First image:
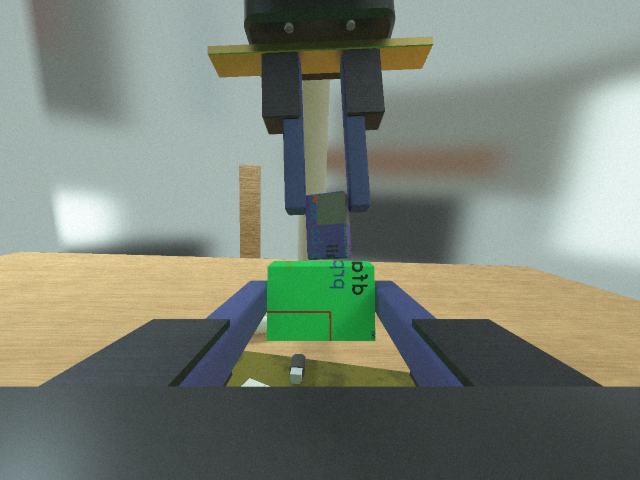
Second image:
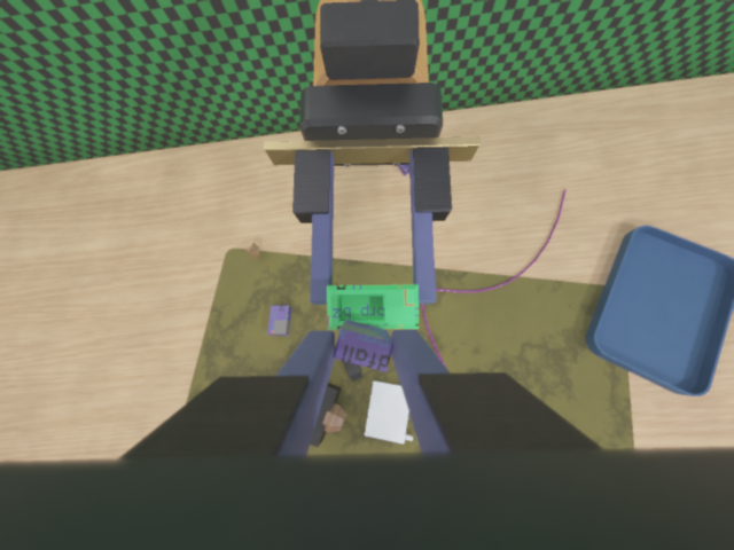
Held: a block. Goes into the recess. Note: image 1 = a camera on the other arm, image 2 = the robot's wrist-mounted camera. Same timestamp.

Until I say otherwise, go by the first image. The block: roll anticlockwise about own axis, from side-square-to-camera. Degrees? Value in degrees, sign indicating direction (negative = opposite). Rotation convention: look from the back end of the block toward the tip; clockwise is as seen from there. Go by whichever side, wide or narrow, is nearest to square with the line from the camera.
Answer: -14
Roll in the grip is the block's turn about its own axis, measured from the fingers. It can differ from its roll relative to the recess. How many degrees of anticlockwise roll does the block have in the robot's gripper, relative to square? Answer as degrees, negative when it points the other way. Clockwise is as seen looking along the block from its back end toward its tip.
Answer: -16
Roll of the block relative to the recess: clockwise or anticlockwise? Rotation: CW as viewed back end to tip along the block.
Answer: clockwise
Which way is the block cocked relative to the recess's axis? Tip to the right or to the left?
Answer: right
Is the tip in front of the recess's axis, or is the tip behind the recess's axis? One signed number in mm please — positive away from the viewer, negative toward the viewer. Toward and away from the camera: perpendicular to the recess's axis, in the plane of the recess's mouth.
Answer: 14.1
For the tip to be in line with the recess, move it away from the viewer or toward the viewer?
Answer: toward
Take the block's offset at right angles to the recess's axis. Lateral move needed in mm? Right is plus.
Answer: 1.3 mm
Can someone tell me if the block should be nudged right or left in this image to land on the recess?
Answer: It should be nudged right.
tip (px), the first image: x=330, y=259
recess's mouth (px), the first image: x=332, y=260
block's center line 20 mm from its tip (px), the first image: x=328, y=223
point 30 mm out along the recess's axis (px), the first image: x=332, y=202
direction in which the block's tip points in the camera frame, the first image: [0.04, 1.00, -0.05]
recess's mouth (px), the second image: x=361, y=308
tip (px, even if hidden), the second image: x=363, y=335
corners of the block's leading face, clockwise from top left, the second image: x=346, y=320, x=384, y=330, x=379, y=350, x=341, y=340
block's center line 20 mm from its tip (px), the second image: x=363, y=342
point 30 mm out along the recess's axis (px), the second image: x=358, y=313
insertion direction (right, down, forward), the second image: [0.03, 0.00, 1.00]
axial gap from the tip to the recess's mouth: 1.0 mm
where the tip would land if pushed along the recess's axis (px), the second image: x=363, y=335
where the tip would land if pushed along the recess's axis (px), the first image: x=330, y=261
